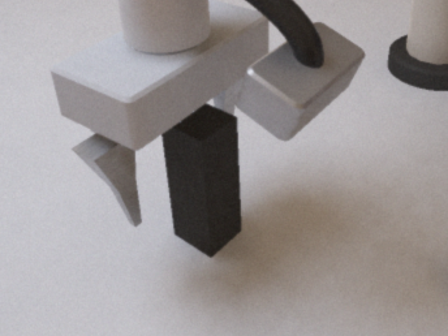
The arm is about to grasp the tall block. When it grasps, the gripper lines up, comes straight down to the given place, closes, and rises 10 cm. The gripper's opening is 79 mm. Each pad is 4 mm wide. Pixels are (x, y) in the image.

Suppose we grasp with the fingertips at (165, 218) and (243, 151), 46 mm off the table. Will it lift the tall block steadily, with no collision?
Yes
